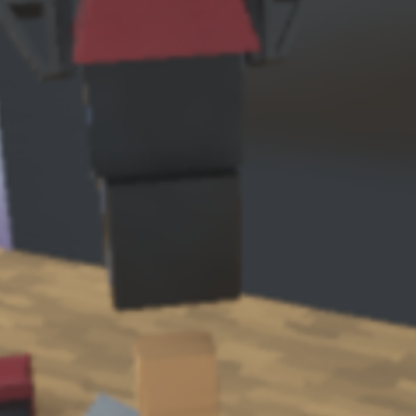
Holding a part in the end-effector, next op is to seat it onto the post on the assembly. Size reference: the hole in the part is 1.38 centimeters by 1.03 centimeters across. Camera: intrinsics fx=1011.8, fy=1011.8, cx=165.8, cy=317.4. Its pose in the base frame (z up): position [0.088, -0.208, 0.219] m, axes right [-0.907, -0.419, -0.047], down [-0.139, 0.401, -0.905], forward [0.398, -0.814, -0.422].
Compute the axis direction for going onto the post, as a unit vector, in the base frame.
[0.00, 0.00, -1.00]

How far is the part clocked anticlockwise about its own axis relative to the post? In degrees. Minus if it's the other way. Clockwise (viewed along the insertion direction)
0

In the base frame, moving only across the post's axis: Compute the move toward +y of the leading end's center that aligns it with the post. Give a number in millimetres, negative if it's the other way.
0

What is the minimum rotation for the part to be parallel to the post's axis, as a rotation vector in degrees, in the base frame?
[0, 0, 0]
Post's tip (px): (175, 344)
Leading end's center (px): (172, 286)
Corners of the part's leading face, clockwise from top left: (106, 272), (225, 262), (243, 301), (113, 313)
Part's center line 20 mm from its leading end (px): (166, 171)
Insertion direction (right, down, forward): [0.05, 0.91, 0.42]
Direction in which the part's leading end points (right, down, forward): [0.05, 0.91, 0.42]
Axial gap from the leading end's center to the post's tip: 11 mm
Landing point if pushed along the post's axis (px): (175, 344)
